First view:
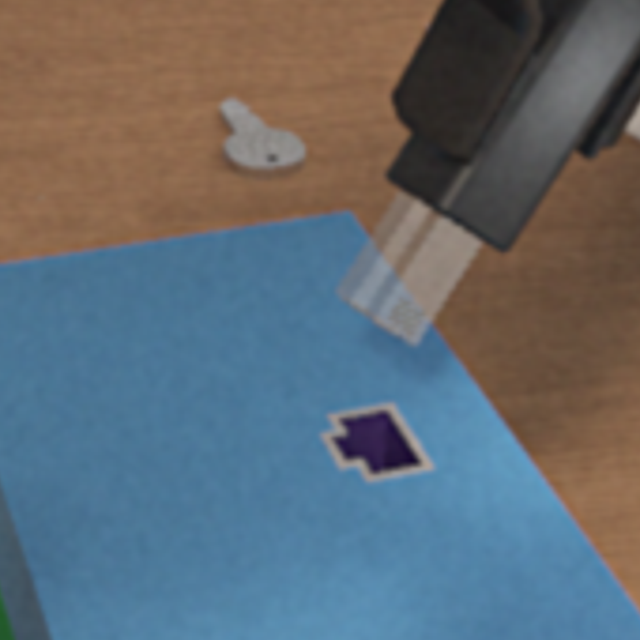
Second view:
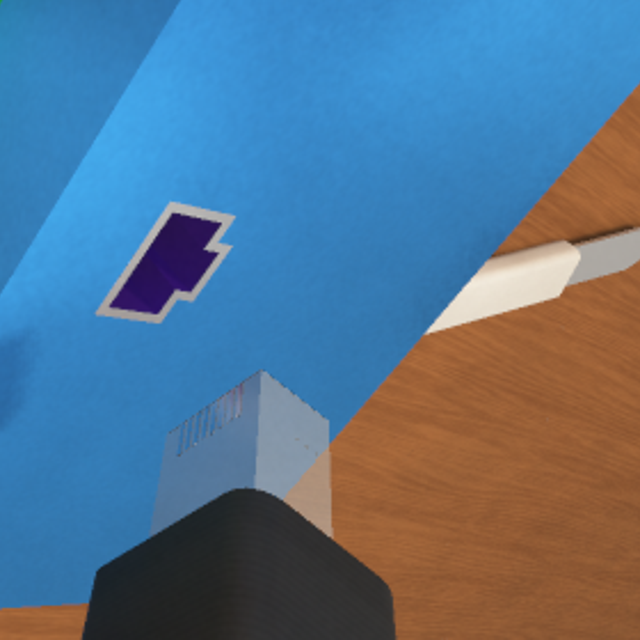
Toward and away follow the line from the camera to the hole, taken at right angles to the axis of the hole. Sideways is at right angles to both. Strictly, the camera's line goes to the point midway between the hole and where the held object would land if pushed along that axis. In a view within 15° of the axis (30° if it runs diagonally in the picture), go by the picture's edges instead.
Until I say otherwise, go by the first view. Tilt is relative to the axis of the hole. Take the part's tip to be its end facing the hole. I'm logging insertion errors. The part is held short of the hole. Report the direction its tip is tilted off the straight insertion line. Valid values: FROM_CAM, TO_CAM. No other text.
TO_CAM
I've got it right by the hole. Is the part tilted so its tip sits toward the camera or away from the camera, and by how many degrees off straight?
Tip toward the camera, 30°
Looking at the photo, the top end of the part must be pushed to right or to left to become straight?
left
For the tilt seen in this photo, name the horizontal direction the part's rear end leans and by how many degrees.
Right, 29°
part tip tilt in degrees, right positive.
-29
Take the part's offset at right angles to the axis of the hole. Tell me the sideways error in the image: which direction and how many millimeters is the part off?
Left, 1.6 mm
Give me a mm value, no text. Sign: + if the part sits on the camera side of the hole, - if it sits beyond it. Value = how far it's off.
-3.6
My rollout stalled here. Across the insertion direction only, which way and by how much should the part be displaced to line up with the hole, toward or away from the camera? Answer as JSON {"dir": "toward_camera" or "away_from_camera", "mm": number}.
{"dir": "toward_camera", "mm": 3.6}
